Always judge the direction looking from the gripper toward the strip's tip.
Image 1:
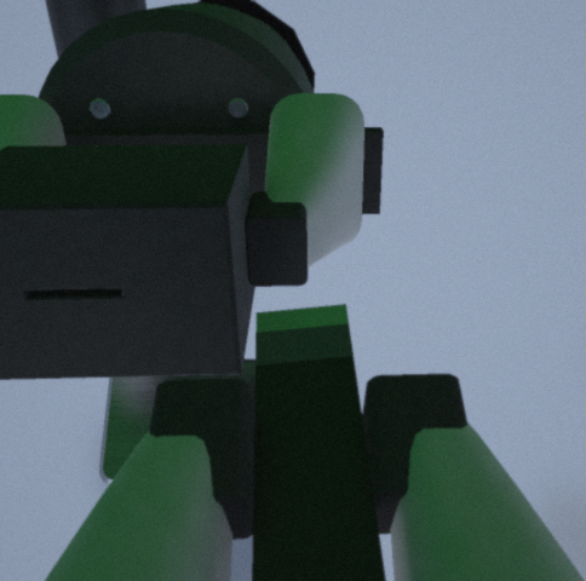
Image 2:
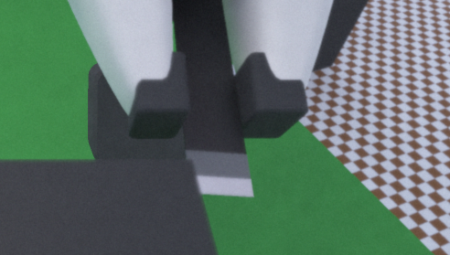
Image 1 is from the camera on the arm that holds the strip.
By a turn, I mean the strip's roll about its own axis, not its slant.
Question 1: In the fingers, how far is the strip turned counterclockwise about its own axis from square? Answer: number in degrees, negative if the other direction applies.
+4
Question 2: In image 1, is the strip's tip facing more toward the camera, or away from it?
away
